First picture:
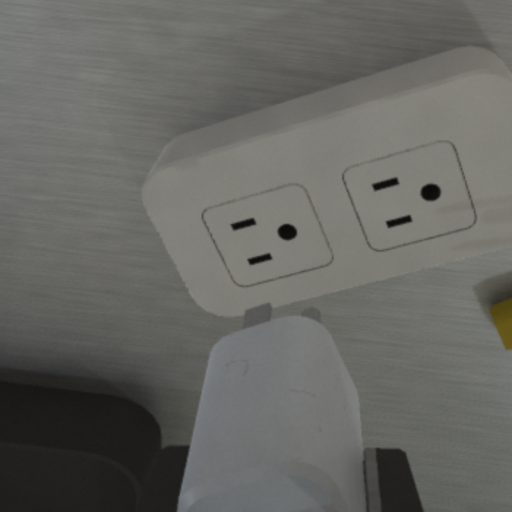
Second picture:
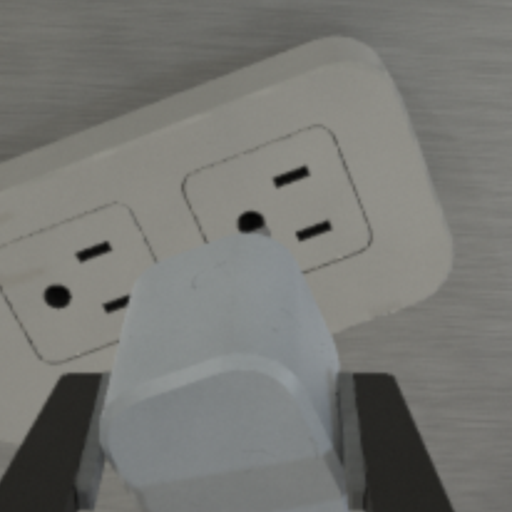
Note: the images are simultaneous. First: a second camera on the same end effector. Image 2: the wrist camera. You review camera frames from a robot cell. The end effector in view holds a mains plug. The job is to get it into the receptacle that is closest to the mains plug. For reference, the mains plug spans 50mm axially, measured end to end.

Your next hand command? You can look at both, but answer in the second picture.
Swing the mains plug's tail end 3° right, pivoting on its leading end. Move the mains plug 8.4 mm right and 2.7 mm to the far side. Then push it straight in.
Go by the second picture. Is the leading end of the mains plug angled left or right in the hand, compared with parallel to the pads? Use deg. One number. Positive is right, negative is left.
0
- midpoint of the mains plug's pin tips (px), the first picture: [288, 321]
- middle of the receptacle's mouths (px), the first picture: [268, 237]
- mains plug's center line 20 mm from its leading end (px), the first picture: [284, 390]
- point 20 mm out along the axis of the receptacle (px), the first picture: [258, 285]
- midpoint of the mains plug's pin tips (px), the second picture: [238, 275]
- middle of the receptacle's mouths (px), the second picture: [278, 213]
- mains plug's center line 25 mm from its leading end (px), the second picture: [234, 360]
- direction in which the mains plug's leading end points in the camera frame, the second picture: [0.00, -0.40, 0.92]
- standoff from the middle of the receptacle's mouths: 29.5 mm
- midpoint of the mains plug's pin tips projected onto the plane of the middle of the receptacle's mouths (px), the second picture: [235, 205]
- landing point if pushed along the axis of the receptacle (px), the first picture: [298, 244]
